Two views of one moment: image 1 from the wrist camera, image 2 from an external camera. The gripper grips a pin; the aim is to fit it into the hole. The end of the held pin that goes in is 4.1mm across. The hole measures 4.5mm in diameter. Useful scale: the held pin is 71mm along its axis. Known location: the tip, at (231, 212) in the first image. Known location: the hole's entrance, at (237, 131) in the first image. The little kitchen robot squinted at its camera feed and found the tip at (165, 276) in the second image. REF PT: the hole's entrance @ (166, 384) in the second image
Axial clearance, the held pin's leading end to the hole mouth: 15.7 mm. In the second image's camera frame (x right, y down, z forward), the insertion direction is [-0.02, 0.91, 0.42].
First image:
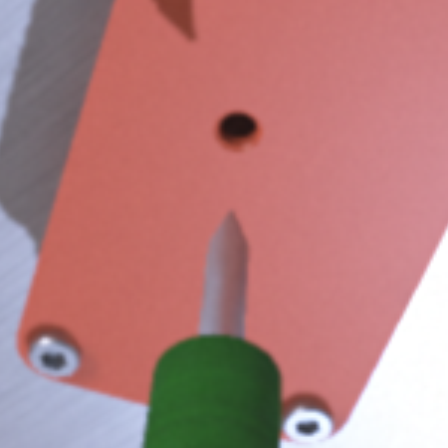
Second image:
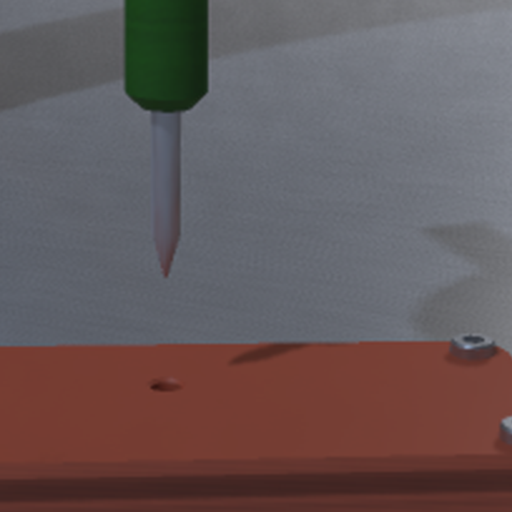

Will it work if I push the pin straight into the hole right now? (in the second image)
Yes. It's lined up and straight, so guide it straight in.
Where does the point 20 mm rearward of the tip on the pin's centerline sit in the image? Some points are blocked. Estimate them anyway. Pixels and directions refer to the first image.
(220, 342)
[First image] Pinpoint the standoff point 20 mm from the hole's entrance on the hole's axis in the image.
(229, 237)
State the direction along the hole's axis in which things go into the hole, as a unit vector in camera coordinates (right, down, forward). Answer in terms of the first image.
[0.06, -0.41, 0.91]
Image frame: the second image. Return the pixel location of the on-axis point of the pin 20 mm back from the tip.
(166, 131)
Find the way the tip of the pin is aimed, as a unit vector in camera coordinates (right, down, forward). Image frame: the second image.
[-0.03, 0.91, 0.42]
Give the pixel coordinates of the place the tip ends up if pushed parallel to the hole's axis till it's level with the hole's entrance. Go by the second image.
(165, 384)
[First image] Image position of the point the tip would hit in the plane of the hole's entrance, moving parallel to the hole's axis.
(237, 131)
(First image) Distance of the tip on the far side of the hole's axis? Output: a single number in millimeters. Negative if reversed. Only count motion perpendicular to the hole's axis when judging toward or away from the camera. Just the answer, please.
0.1
